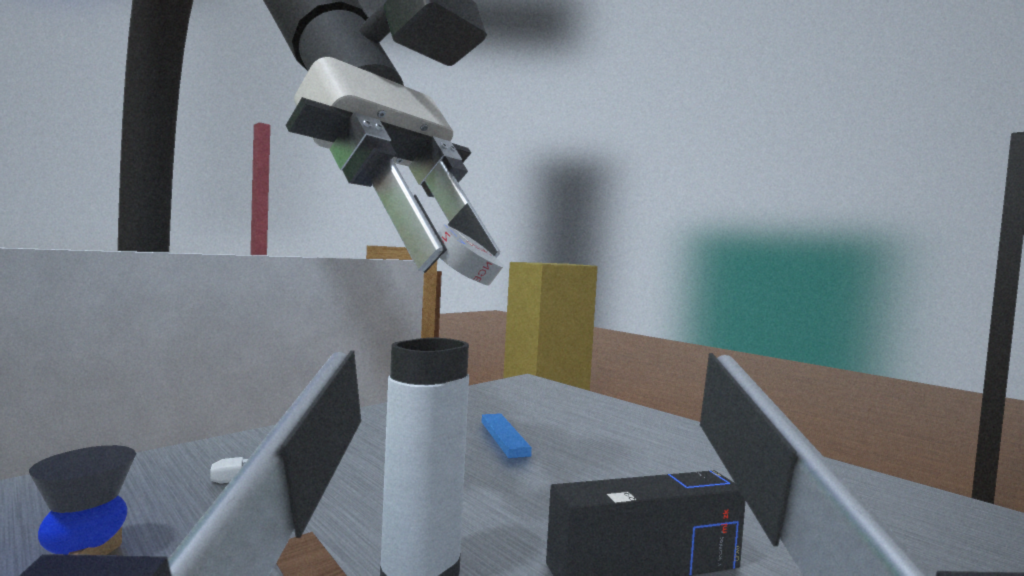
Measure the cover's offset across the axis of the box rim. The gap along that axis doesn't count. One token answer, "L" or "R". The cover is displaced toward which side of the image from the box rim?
R
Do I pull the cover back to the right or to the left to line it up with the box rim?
left
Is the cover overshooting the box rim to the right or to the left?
right
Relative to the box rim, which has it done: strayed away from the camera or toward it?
away
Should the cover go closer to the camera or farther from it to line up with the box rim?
Closer
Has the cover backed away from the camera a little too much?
Yes
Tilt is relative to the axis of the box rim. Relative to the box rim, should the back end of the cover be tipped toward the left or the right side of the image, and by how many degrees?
Toward the left side, 32 degrees
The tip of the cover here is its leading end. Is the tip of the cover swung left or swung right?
It's swung left.
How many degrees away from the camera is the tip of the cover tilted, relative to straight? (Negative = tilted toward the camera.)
11°
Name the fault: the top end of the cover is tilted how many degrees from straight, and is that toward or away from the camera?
11 degrees toward the camera
